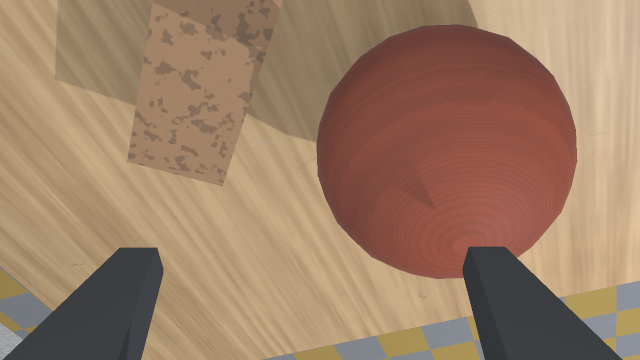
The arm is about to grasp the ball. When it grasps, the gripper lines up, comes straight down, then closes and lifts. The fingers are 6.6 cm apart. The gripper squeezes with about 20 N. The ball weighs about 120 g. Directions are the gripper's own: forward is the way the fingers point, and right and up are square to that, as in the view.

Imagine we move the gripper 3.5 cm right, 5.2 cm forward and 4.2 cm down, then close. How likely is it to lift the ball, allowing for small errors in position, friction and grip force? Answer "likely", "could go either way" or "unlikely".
unlikely

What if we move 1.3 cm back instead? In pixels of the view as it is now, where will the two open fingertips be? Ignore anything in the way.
(145, 310) and (480, 308)

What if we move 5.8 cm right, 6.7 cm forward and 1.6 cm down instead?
(388, 136) and (583, 136)

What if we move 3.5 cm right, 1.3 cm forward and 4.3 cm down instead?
(320, 320) and (546, 319)
